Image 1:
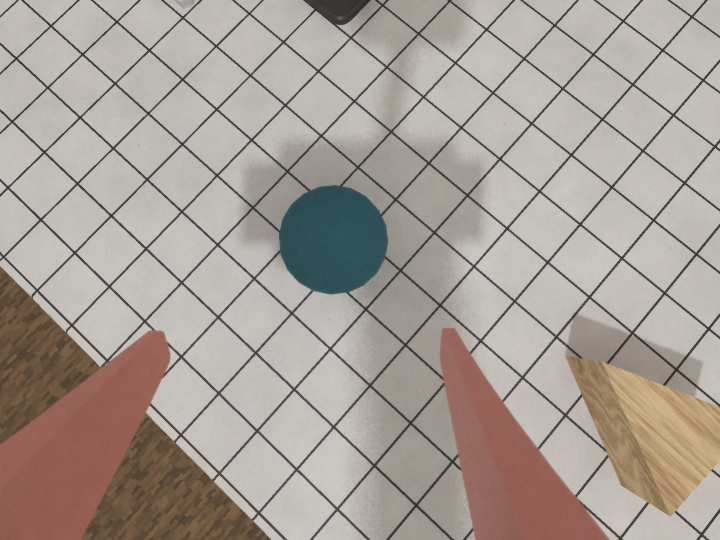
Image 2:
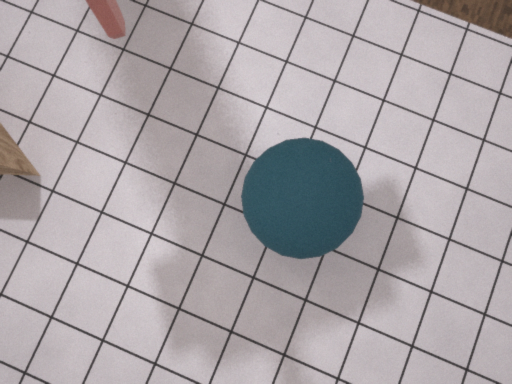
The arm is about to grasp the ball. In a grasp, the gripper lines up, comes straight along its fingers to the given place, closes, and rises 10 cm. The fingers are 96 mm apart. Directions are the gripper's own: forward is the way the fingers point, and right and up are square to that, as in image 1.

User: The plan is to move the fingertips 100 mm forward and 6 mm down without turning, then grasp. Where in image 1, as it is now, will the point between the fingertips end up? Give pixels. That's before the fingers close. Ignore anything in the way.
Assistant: (326, 243)

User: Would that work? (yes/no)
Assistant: yes

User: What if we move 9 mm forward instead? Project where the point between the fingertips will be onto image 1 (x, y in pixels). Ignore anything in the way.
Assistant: (306, 328)

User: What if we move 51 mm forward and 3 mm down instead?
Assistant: (318, 280)

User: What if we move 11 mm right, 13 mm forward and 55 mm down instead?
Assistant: (342, 424)

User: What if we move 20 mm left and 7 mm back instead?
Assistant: (241, 356)

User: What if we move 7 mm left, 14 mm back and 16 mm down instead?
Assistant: (279, 406)

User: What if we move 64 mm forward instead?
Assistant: (321, 261)

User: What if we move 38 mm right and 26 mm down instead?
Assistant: (409, 397)

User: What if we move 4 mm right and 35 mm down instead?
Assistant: (320, 415)
